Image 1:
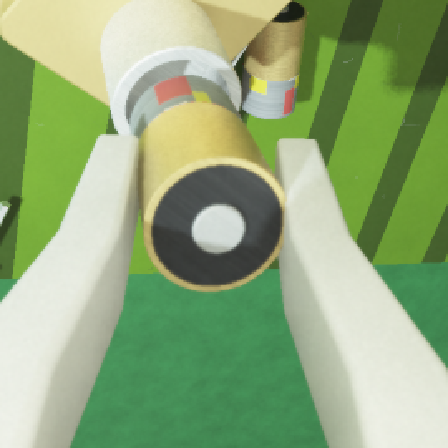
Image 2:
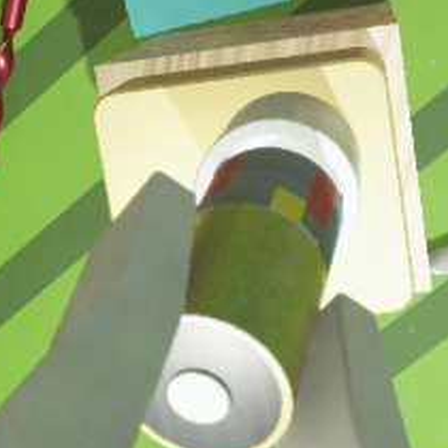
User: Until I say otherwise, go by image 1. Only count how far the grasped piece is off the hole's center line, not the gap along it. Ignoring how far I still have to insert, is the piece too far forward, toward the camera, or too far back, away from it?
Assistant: It's too far back.
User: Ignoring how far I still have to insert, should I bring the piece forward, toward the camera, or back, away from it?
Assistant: I should bring it forward.
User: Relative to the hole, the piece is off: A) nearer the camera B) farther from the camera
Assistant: B
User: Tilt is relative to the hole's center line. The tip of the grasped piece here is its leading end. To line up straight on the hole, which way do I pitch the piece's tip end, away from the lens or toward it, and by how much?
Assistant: Toward the lens, 16°
